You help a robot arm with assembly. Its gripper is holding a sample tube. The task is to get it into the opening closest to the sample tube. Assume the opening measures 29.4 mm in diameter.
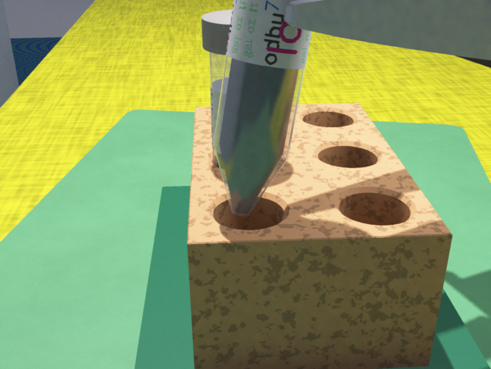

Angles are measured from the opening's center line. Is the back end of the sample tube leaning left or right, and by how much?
Right, 9.1°
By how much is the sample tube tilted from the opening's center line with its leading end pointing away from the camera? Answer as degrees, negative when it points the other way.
-6.8
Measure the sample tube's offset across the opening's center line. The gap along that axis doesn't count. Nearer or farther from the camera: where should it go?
farther
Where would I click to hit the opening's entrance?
x=248, y=208
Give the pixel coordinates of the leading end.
x=240, y=212
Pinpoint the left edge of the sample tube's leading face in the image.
x=231, y=211
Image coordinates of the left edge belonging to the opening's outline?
x=212, y=209
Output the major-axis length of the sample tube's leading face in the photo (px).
18 px
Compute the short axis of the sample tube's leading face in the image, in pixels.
7 px
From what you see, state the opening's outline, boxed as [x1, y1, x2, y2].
[213, 192, 284, 227]
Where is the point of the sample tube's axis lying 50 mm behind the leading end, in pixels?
x=261, y=87
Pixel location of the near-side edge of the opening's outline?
x=249, y=227
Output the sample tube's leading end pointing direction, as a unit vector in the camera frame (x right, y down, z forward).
[-0.15, 0.93, 0.34]
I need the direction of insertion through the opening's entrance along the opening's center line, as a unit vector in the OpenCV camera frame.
[0.00, 0.89, 0.45]
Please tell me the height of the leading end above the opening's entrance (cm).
0.30 cm
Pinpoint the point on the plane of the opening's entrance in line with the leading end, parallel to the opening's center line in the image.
x=240, y=218
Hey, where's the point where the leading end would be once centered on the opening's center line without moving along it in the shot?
x=248, y=202
